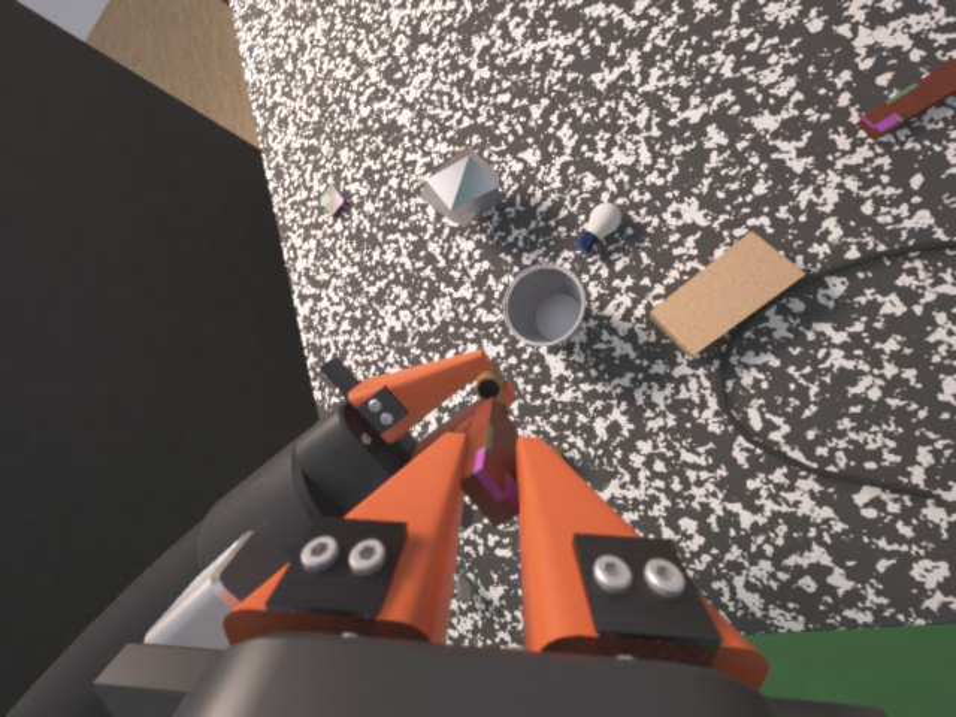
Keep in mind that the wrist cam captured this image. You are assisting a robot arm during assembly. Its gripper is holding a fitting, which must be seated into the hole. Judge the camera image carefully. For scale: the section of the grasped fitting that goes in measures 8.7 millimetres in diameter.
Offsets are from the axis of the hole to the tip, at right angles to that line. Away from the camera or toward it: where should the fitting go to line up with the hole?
Toward it
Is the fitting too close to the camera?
No.
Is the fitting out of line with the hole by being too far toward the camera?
No
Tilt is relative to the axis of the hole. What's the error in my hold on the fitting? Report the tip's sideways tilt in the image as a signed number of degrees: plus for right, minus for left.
2°
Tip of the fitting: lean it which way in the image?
Left
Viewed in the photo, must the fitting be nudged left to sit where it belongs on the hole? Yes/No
Yes
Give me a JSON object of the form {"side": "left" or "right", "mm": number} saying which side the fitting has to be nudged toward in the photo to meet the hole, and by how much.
{"side": "left", "mm": 4.4}
